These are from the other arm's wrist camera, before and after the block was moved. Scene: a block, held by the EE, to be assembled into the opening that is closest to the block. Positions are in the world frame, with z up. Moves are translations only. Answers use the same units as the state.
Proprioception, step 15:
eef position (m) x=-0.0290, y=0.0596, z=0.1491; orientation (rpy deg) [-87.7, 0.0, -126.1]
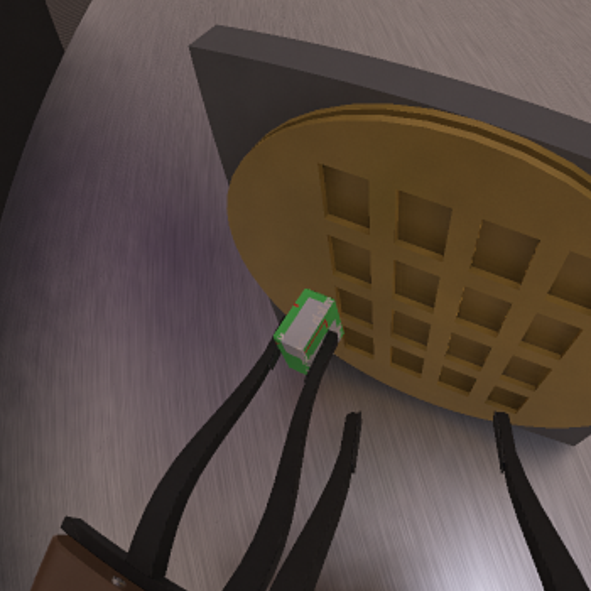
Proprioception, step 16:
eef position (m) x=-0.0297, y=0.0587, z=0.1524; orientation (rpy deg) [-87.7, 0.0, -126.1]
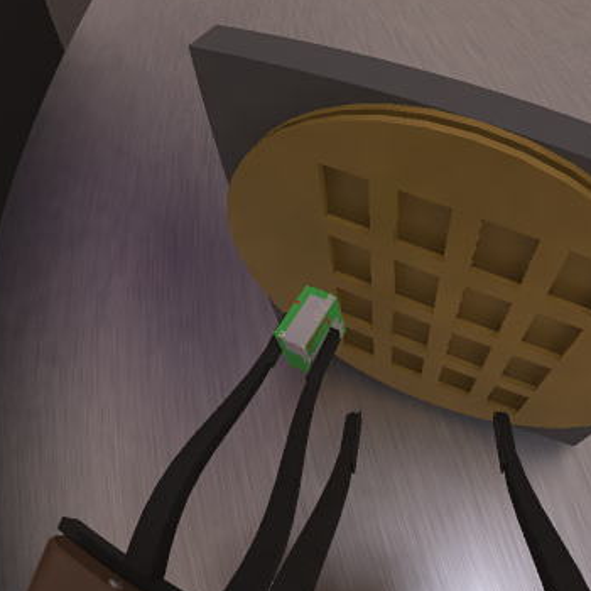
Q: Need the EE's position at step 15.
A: x=-0.0290, y=0.0596, z=0.1491
